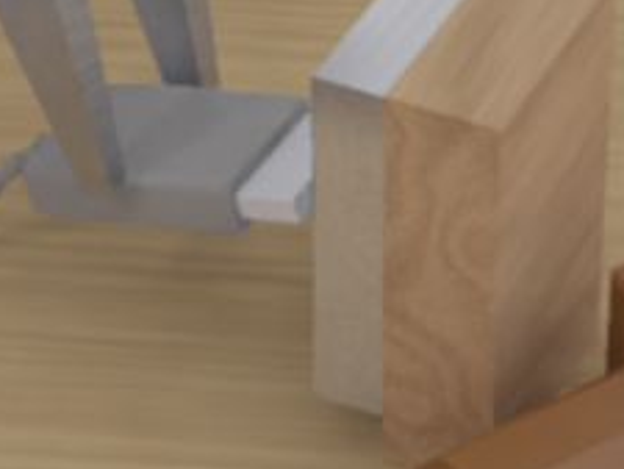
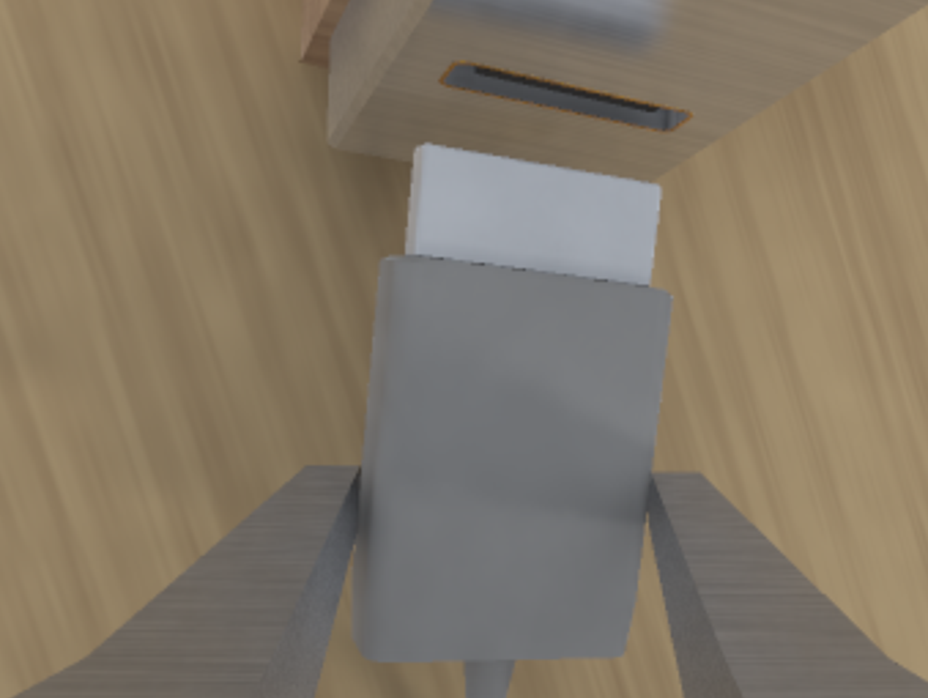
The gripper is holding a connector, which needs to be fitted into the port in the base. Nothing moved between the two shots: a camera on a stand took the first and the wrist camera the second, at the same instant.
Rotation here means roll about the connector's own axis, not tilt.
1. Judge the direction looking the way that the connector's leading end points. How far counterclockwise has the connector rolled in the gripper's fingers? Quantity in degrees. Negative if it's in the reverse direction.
-18
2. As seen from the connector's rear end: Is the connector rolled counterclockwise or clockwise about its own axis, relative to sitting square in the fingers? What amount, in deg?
18° clockwise
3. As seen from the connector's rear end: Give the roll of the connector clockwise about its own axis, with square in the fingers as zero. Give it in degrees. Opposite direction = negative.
18
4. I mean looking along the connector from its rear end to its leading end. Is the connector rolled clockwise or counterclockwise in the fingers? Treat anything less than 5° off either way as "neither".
Clockwise
